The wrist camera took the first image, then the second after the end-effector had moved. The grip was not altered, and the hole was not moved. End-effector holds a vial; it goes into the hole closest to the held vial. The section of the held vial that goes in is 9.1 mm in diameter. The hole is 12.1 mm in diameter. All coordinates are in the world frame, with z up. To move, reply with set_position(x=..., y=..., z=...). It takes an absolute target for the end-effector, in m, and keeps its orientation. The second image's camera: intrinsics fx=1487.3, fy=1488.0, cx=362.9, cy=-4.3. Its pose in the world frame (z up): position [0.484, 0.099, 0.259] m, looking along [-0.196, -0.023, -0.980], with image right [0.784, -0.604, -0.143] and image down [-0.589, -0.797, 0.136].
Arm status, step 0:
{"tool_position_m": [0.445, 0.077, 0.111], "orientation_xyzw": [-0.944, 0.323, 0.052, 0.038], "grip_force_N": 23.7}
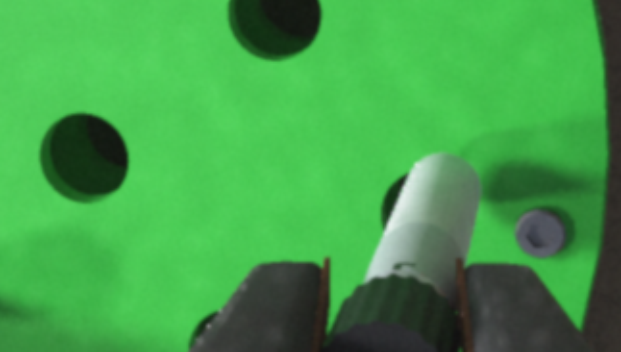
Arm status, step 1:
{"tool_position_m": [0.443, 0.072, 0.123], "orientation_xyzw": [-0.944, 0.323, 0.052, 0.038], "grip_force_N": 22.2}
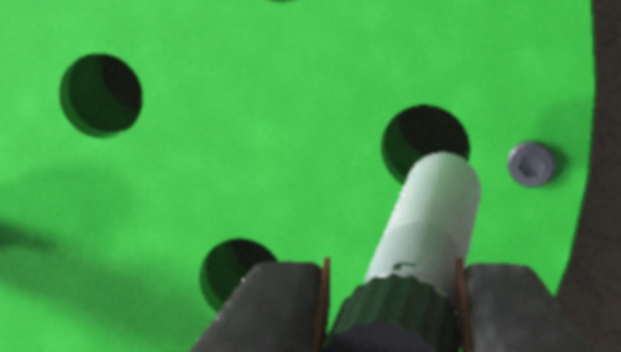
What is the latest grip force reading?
22.2 N

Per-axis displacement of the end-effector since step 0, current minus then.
[-0.002, -0.005, 0.012]

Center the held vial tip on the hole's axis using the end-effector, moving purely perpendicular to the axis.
set_position(x=0.440, y=0.075, z=0.123)
